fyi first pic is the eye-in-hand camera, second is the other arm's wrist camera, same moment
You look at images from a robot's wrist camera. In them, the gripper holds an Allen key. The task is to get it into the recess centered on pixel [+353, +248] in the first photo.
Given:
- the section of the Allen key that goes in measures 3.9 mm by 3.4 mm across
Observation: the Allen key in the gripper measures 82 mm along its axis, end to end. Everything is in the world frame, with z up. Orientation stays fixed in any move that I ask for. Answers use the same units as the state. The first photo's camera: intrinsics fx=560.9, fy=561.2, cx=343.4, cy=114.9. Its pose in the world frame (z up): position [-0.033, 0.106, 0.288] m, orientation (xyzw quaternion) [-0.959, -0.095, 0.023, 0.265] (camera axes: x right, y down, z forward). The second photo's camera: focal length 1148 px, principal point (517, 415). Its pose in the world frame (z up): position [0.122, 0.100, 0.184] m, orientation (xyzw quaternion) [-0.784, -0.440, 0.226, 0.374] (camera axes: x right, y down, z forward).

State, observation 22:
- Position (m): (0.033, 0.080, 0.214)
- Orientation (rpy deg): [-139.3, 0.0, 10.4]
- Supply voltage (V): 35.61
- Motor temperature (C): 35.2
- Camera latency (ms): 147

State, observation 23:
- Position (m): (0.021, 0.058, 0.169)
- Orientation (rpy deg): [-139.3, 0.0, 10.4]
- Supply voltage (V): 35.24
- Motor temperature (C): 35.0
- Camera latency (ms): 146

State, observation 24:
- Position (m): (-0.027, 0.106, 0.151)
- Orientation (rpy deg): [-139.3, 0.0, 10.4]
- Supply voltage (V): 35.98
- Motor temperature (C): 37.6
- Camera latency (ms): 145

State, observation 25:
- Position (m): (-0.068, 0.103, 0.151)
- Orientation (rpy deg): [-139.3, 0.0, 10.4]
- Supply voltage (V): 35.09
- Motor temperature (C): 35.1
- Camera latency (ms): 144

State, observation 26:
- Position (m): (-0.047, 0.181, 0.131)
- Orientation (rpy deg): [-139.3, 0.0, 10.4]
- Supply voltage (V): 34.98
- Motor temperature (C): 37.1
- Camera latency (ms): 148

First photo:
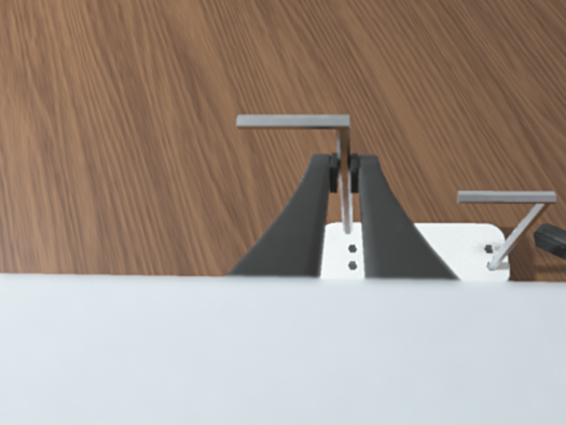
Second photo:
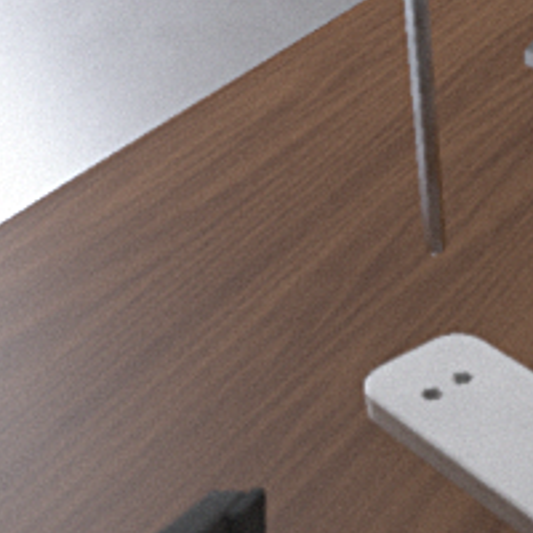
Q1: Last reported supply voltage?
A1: 34.98 V
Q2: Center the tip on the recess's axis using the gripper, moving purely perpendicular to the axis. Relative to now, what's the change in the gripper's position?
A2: (0.002, 0.002, 0.000)
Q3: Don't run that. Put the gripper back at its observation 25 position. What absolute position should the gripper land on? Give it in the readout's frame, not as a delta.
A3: (-0.068, 0.103, 0.151)
